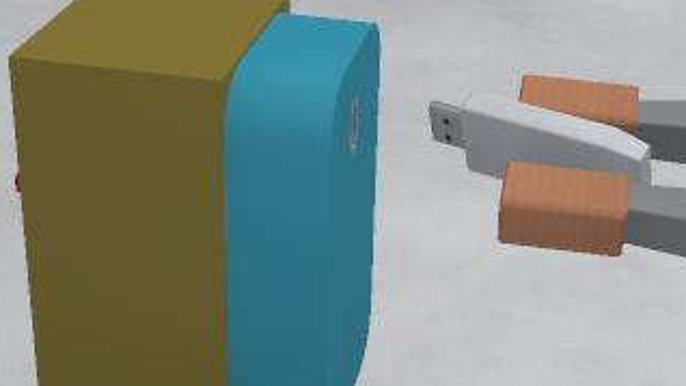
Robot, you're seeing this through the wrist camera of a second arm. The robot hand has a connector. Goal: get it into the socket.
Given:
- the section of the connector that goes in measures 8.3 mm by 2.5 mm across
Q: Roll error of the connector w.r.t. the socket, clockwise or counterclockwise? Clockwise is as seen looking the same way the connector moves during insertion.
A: counterclockwise
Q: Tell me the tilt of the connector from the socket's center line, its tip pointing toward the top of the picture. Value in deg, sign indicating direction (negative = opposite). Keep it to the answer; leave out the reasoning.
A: 8
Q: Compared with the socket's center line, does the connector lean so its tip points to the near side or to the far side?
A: far side
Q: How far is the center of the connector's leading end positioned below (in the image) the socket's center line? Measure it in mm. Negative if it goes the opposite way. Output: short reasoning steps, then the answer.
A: Tip at (433,120), socket at (353,126)
Gap along the axis ≈ 13.4 mm
Pushed straight in, it lands at (355,111)
Its miss has a component of 15.4 px toward the top of the picture
Scale that way ≈ 5.9 px/mm
Offset = 15.4 / 5.9 = 2.6 mm
=> -2.6
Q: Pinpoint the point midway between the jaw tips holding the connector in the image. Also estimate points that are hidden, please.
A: (511,155)
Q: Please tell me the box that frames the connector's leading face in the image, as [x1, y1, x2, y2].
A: [428, 100, 439, 140]
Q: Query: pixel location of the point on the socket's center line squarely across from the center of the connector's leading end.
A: (432,135)
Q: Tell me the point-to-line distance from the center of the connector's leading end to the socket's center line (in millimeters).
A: 2.6 mm
